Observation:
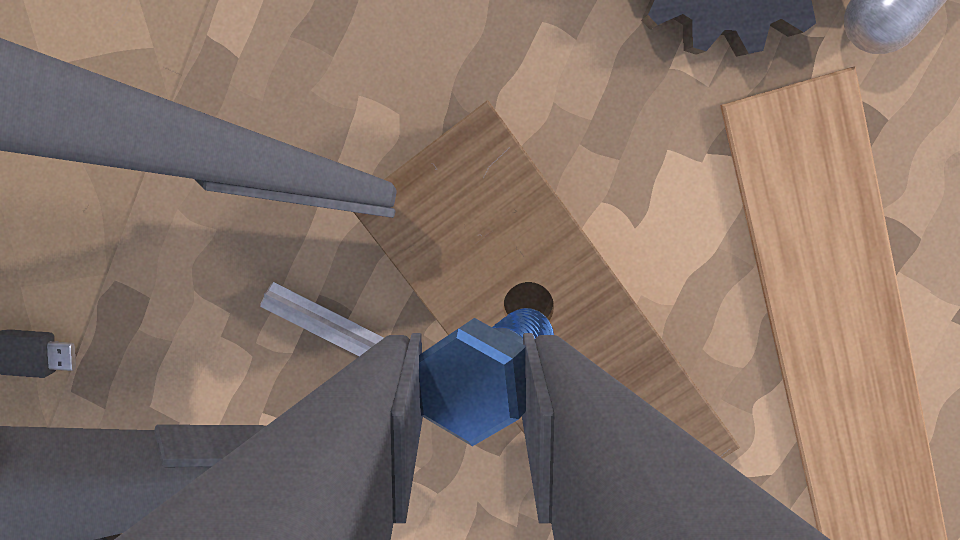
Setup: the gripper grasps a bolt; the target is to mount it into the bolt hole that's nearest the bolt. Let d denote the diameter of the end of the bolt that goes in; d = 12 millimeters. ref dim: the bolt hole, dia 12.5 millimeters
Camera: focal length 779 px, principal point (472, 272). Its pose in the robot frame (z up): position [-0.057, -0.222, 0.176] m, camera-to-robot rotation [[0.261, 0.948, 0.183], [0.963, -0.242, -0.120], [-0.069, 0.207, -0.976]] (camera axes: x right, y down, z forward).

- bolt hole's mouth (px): (528, 306)
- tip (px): (528, 333)
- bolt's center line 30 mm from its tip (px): (478, 377)
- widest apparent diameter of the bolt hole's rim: 51 px
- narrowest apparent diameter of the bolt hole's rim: 49 px
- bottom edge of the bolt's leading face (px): (528, 358)
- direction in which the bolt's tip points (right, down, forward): [0.37, -0.19, 0.91]

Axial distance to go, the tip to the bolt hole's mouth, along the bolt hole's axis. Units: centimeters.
Unclear from nearly end-on: about 1.4 to 3.4 cm. A look from the side would help.
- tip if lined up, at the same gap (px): (528, 333)
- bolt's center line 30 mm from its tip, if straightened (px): (528, 381)
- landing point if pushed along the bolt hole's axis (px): (528, 306)

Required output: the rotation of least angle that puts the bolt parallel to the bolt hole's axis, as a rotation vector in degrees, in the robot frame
[-17, 5, 0]

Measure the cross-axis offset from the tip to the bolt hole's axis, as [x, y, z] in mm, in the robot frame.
[-0.1, 0.0, 0.0]

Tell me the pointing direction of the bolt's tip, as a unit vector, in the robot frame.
[0.08, 0.30, -0.95]

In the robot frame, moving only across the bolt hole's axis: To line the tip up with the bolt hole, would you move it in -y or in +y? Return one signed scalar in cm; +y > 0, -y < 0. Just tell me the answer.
0.0

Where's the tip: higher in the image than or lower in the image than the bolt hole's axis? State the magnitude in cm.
0.0 cm

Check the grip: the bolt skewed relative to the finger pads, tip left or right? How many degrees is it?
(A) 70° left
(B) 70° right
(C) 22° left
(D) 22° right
D

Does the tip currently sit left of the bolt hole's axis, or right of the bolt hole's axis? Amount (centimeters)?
0.0 cm

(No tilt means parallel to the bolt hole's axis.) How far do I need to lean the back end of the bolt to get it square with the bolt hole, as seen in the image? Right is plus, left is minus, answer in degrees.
18°
